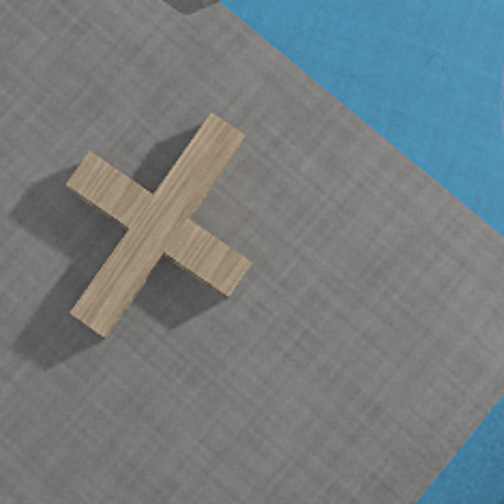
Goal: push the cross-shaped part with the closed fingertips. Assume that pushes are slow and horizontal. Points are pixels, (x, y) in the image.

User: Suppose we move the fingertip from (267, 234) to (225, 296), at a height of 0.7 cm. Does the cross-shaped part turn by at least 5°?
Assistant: Yes
